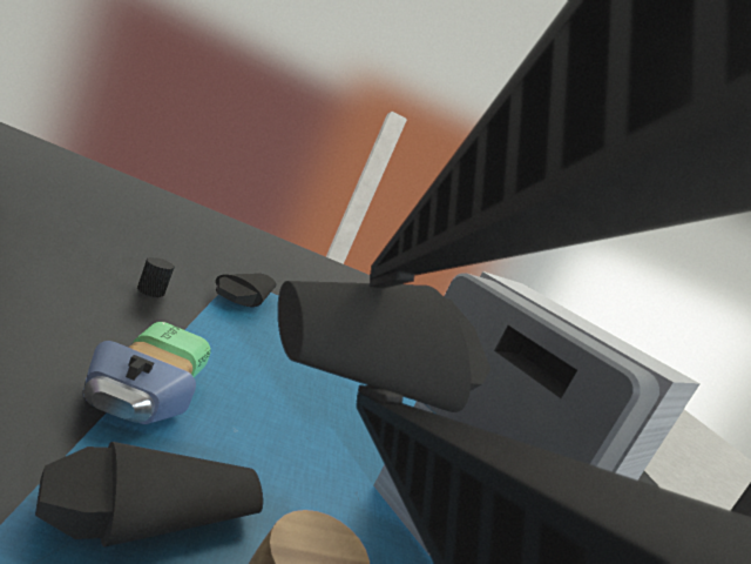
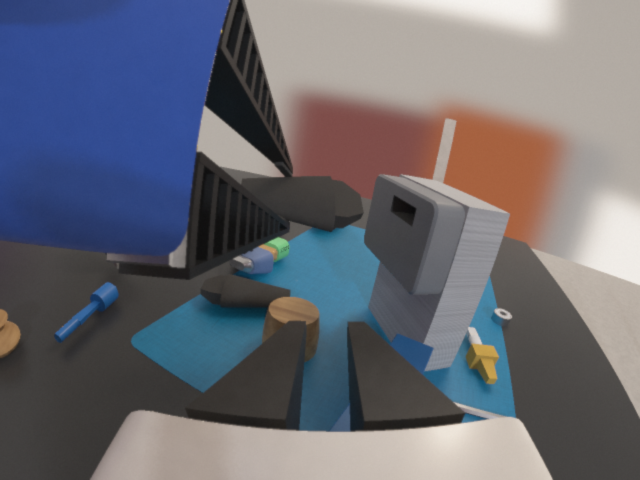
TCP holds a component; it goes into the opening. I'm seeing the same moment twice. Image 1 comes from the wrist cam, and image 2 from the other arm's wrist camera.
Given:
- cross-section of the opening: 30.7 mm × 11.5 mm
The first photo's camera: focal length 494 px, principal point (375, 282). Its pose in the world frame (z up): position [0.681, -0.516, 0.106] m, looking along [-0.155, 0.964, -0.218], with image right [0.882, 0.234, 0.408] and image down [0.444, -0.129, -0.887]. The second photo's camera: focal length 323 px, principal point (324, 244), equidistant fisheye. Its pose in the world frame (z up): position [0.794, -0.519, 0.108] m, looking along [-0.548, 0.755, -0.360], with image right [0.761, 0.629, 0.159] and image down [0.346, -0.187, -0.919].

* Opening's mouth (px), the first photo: (533, 359)
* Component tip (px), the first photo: (476, 351)
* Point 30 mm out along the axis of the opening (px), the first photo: (486, 355)
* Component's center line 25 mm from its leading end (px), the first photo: (425, 342)
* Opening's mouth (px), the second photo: (402, 209)
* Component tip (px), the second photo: (360, 206)
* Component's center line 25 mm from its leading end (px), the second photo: (320, 201)
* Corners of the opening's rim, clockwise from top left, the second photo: (393, 194), (416, 208), (412, 226), (390, 211)
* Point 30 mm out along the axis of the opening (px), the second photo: (358, 205)
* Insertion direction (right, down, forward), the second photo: [0.96, 0.05, 0.29]
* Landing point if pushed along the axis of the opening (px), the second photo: (397, 210)
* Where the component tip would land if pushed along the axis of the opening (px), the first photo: (515, 355)

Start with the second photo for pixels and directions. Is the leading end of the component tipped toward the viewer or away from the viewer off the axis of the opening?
Toward

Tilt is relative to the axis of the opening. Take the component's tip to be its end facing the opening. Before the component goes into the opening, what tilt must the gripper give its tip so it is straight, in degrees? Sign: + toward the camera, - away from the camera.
-4°

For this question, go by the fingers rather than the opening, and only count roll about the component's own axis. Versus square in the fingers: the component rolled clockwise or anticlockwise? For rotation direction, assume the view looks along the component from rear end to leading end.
Anticlockwise

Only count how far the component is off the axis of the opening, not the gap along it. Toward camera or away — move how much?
6.9 mm toward the camera.

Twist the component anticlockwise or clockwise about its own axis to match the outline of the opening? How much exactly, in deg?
31° anticlockwise

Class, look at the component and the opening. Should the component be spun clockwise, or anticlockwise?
anticlockwise

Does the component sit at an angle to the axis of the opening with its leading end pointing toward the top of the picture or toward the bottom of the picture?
Down

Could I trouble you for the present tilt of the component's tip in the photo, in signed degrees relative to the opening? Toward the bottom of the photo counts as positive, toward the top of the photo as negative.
+2°
